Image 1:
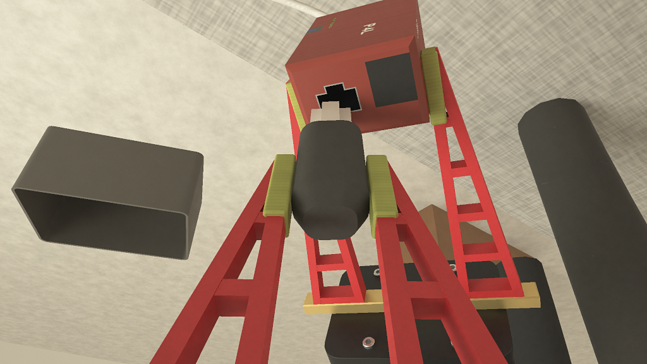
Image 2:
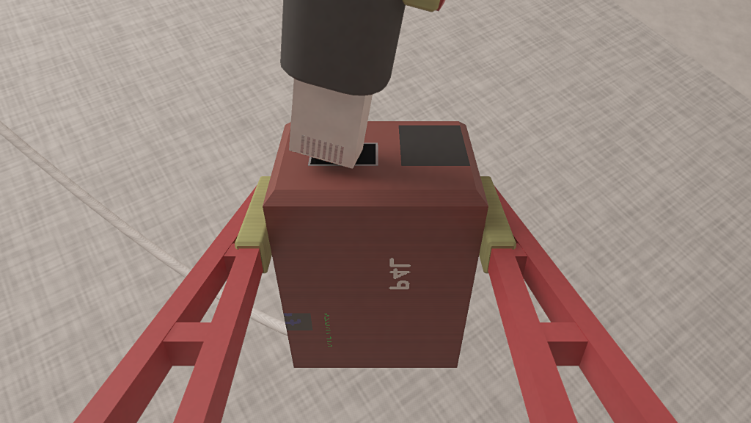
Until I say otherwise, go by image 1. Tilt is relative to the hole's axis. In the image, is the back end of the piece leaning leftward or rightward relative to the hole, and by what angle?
Rightward, 8°
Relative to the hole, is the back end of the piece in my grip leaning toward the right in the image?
Yes
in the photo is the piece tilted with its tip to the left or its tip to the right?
left
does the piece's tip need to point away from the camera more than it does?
no
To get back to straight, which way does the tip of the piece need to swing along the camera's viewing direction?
Toward the camera
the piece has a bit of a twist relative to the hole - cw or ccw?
cw
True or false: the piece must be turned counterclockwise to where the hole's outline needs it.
True
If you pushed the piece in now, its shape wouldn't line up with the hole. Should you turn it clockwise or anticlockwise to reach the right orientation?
Turn it anticlockwise.
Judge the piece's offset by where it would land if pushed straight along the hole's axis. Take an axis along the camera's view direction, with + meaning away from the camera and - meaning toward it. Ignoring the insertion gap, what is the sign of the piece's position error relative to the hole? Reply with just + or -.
+
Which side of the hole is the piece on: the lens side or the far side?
the far side
